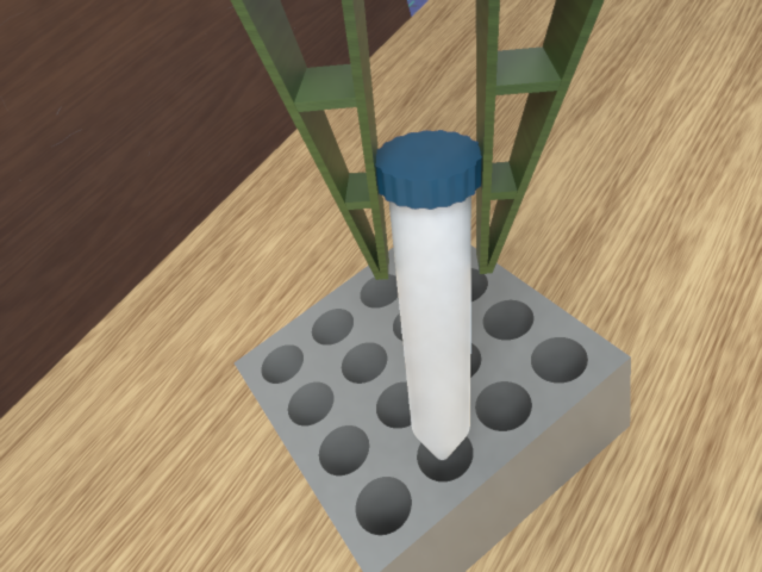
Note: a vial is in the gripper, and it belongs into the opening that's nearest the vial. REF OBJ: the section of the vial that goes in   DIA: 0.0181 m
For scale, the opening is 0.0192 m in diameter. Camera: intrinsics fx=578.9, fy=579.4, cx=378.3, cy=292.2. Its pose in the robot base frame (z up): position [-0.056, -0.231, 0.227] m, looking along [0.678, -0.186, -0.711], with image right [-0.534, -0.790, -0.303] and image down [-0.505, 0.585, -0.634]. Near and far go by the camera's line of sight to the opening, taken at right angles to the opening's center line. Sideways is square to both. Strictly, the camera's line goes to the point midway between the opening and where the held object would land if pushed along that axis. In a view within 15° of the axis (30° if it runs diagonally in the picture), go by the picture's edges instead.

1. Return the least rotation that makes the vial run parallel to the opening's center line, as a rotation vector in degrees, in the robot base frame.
[-14, 0, 0]

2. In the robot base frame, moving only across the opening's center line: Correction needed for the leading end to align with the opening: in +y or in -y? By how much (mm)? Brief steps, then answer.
Move right ≈ 0.7 mm, along [-0.23, -0.97, 0.00]
Move away from the camera ≈ 1.1 mm, along [0.97, -0.23, 0.00]
y: 0.7 × -0.97 + 1.1 × -0.23 = -0.9 mm
Final answer: -y, 0.9 mm

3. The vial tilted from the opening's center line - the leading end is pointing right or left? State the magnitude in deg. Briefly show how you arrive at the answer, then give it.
Leading end at [442, 453]
50 mm back along its center line: [436, 346]
If it were straight, that would be at [399, 371]
The difference has a component of 44.8 px right
At about 3.71 px/mm, that's 44.8 / 3.71 = 12.1 mm
Its top leans asin(12.1 / 50) = 14° that way, so its leading end points left
Final answer: Left, 14°

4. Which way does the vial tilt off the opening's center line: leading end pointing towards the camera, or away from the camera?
Towards

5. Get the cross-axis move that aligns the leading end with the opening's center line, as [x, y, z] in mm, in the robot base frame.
[0.9, -0.9, 0.0]

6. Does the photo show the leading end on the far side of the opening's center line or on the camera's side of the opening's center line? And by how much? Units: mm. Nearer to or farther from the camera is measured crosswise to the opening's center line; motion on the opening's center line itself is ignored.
Camera's side, 1.1 mm

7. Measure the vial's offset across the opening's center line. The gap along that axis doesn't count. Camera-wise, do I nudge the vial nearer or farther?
farther
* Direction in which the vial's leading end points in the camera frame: [0.10, 0.76, 0.64]
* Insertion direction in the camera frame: [0.30, 0.63, 0.71]
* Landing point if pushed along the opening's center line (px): [444, 457]
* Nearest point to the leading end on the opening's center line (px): [442, 450]
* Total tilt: 14°
